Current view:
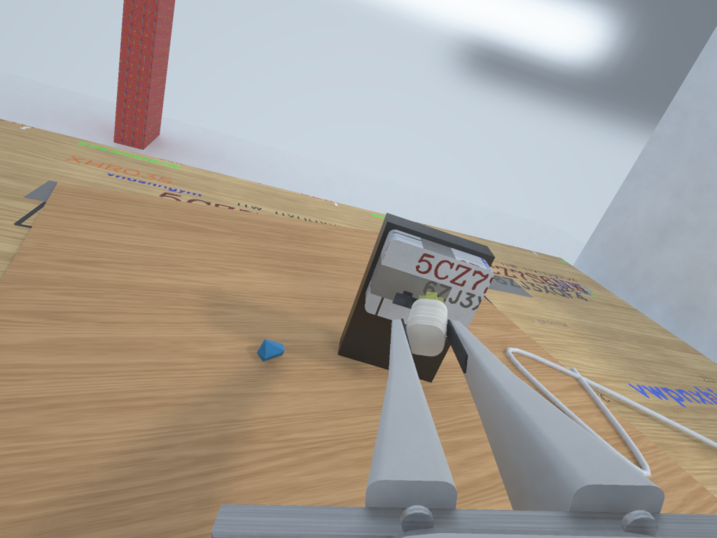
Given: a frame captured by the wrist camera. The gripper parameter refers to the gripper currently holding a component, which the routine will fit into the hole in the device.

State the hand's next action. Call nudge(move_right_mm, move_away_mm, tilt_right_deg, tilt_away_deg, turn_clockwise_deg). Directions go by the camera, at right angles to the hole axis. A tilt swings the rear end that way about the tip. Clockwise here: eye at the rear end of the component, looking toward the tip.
nudge(-12.5, 5.1, 8, 12, 17)

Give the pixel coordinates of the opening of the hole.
(404,301)

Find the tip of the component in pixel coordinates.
(430,302)

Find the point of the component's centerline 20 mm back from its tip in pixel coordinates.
(428,316)

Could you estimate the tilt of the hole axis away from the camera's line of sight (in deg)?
28

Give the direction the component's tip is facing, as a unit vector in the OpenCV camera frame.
[0.22, -0.22, 0.95]

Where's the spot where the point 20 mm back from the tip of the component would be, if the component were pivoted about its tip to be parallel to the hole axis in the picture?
(436,324)

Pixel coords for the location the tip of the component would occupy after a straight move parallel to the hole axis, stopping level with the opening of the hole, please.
(427,288)
